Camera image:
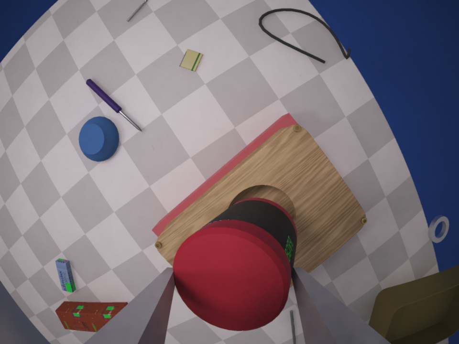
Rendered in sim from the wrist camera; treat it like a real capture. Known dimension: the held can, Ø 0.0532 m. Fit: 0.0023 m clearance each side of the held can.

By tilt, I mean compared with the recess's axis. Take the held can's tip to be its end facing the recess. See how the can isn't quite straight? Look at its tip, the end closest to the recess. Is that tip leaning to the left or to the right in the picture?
Right
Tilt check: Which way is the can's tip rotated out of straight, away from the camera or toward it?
The tip is rotated 7.6° away from the camera.
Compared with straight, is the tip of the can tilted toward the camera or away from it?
The tip is tilted 7.6° away from the camera.
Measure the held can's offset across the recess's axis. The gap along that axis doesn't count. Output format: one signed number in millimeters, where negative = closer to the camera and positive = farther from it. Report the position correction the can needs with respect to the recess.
3.4
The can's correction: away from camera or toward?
Away from the camera.
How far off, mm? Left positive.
6.7 mm
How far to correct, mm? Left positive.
-6.7 mm
